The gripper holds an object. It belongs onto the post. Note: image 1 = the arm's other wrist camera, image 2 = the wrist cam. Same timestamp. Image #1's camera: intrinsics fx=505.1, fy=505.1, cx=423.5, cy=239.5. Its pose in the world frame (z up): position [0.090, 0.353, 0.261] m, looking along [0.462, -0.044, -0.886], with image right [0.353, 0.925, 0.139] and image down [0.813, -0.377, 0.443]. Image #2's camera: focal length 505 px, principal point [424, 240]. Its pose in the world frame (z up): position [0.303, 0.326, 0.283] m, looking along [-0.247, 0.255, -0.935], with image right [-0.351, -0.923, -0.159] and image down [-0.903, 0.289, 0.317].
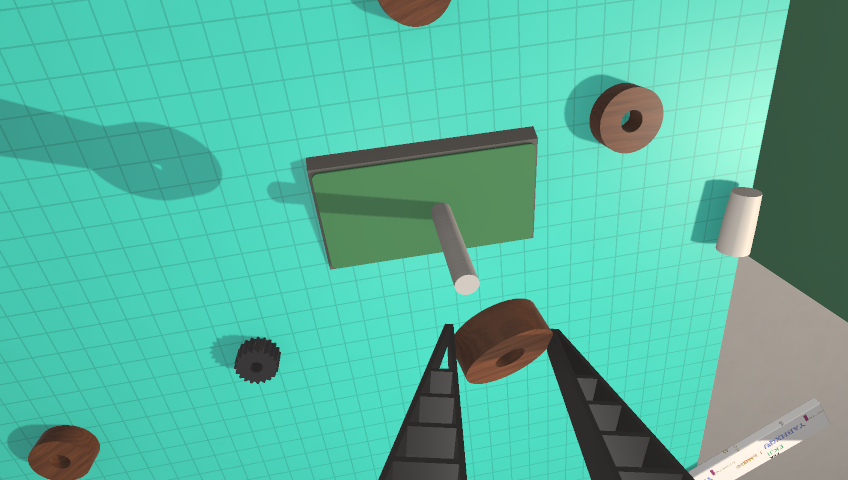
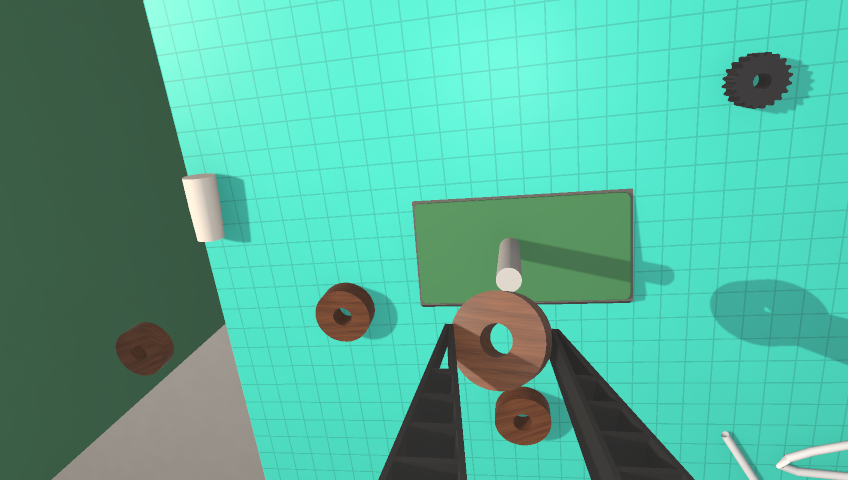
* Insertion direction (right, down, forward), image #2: [0.17, -0.21, 0.96]
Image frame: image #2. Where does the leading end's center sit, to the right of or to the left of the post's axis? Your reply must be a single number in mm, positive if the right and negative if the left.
-0.6
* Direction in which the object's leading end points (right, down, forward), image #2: [0.40, 0.11, 0.91]
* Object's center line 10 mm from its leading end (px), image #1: [505, 349]
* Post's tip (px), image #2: [508, 280]
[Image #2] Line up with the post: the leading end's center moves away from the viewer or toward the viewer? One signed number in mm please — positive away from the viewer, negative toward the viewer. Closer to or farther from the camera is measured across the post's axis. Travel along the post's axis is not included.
-10.9
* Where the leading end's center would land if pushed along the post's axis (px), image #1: [469, 265]
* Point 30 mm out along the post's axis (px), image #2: [508, 301]
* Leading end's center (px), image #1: [493, 327]
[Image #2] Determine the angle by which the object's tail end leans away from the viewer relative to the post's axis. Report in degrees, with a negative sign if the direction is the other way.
-18
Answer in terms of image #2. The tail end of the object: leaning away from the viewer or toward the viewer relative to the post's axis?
Toward
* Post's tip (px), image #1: [467, 284]
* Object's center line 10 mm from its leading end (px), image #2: [498, 339]
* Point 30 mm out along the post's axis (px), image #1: [483, 331]
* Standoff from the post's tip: 39.5 mm
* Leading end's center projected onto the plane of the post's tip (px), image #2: [506, 303]
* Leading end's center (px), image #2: [505, 337]
